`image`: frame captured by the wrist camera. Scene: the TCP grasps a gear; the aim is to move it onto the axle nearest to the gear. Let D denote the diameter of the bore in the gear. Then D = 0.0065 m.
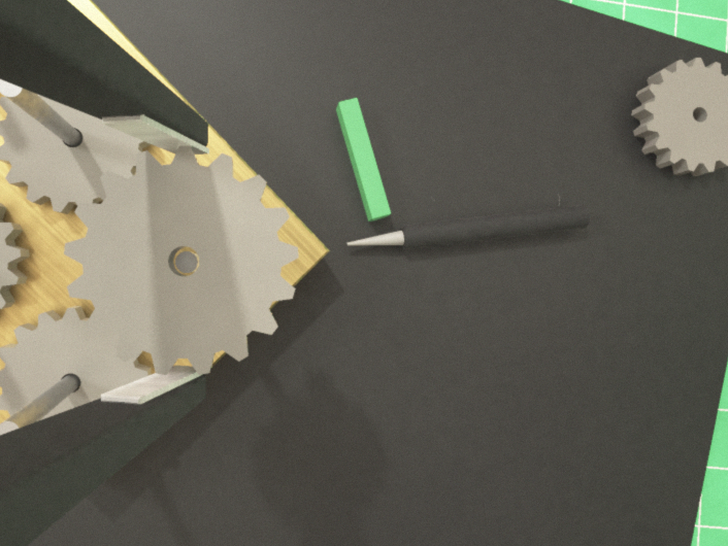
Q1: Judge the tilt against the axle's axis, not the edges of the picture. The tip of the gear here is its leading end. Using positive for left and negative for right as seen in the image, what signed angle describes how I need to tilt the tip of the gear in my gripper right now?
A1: 3.0°
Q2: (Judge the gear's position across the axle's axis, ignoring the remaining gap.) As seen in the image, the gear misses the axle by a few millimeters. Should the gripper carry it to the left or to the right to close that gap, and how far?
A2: To the left, 0.9 mm
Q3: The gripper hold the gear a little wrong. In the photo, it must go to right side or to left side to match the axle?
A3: Left side
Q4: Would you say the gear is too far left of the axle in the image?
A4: No
